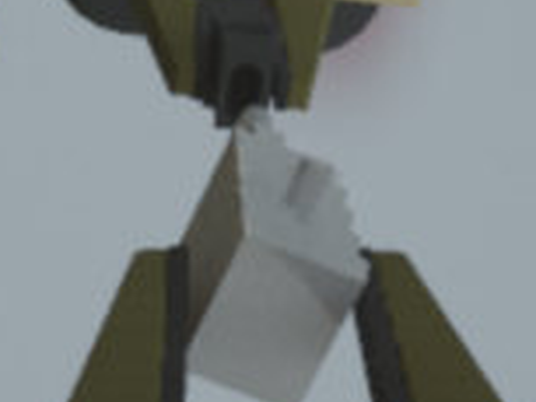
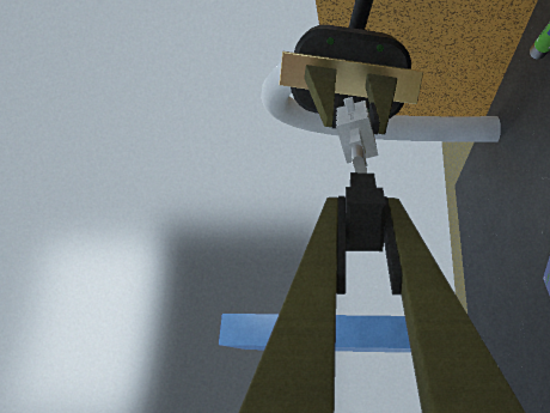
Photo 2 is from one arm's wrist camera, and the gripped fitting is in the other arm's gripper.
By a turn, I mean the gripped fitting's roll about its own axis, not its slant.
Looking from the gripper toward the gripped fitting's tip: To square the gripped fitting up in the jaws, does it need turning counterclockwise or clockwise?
Counterclockwise
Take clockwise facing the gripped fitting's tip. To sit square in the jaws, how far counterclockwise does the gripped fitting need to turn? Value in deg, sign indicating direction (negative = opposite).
-24
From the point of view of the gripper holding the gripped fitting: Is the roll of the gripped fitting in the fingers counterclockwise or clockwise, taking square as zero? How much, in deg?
Clockwise, 24 deg
